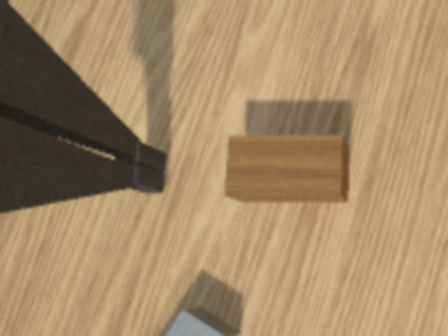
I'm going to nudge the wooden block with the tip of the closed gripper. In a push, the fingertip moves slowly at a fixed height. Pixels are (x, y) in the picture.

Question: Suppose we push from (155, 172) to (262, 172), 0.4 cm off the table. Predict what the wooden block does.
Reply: It slides along with almost no turn.
